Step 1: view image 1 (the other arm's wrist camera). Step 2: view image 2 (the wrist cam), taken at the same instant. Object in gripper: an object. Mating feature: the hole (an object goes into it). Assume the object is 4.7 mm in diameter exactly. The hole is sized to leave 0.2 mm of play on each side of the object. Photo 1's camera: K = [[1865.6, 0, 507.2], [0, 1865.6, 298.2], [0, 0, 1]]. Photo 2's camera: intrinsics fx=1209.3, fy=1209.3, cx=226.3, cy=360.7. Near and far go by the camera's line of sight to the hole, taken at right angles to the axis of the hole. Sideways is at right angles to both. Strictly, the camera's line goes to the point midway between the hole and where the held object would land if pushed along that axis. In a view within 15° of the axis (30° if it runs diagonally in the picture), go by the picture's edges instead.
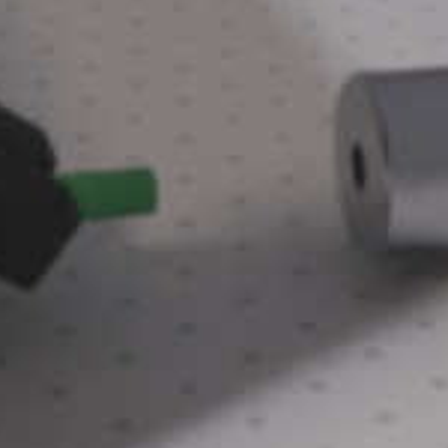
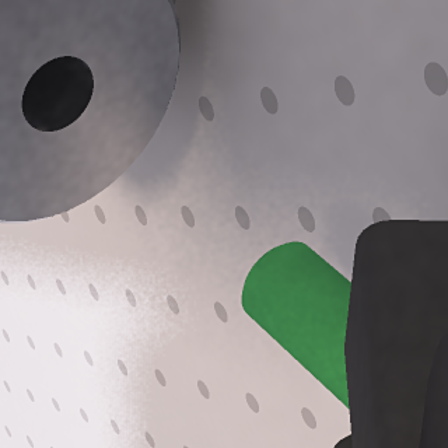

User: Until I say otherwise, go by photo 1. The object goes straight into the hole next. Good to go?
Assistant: Yes. It's lined up and straight, so slide it straight in.
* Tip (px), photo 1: [154, 190]
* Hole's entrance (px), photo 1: [358, 166]
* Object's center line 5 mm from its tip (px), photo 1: [101, 195]
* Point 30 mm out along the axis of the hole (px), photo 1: [51, 194]
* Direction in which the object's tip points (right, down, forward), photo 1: [0.93, -0.11, 0.34]
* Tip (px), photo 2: [272, 275]
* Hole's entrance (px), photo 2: [58, 94]
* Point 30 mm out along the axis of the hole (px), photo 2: [391, 393]
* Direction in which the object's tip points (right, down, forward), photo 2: [-0.60, -0.59, 0.54]
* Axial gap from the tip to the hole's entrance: 20.3 mm
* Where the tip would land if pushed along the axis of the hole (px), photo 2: [65, 91]
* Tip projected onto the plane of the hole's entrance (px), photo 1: [358, 171]
